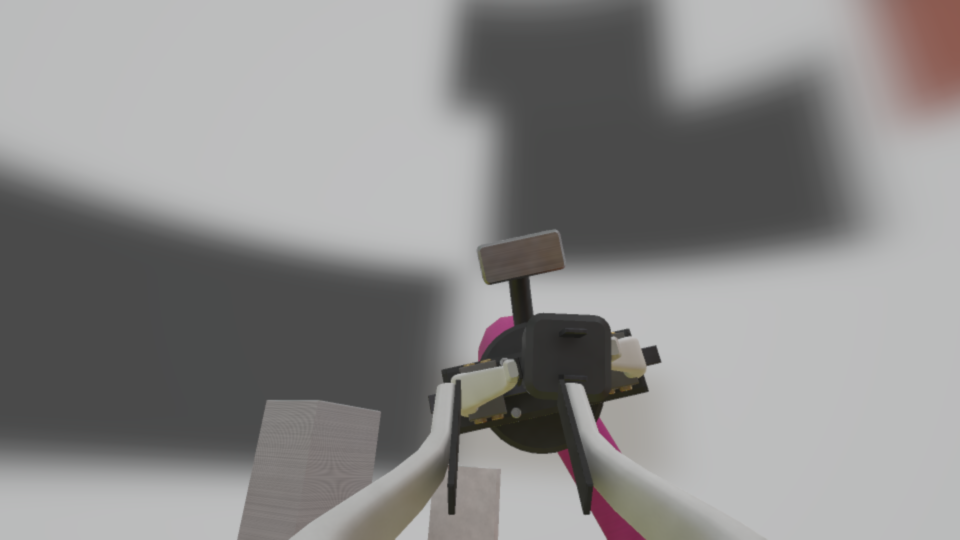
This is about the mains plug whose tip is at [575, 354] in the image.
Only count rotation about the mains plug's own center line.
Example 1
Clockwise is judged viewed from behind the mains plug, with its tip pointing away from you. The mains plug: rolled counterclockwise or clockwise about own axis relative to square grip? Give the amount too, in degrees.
counterclockwise, 15°

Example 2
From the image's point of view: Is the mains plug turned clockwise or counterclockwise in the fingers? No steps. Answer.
clockwise
